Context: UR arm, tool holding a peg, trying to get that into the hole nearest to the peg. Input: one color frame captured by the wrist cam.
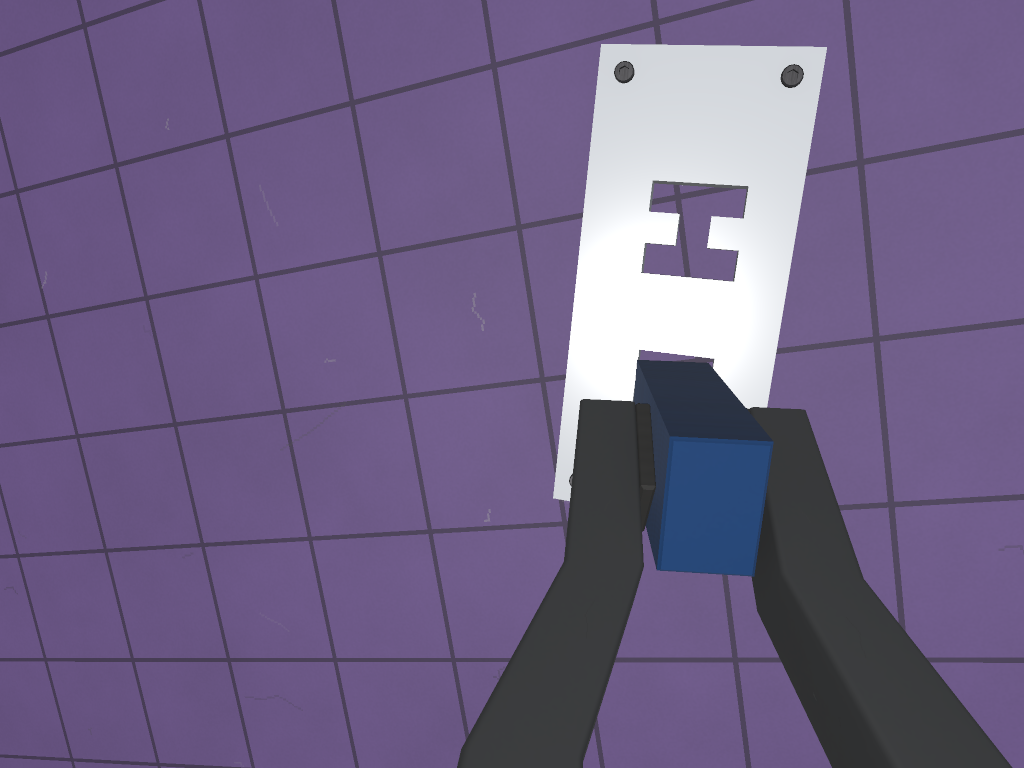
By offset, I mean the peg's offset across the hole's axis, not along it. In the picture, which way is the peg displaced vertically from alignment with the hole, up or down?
Up

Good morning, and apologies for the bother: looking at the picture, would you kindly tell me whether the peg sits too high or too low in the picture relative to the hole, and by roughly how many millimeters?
Too high, by 1 mm

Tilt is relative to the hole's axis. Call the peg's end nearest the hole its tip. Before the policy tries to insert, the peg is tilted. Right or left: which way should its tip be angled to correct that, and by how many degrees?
Right, 11 degrees

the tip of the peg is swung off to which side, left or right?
left

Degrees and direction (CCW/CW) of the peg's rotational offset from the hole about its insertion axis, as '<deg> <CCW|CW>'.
3 CCW

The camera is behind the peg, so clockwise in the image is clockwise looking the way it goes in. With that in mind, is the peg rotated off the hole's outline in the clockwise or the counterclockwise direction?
It's rotated off in the counterclockwise direction.

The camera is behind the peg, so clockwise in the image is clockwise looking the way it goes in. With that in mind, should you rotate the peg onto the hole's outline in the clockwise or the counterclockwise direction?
Rotate it in the clockwise direction.

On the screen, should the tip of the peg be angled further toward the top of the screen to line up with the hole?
No

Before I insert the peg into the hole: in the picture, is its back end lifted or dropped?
Dropped

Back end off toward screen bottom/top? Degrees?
Toward screen bottom, 6°
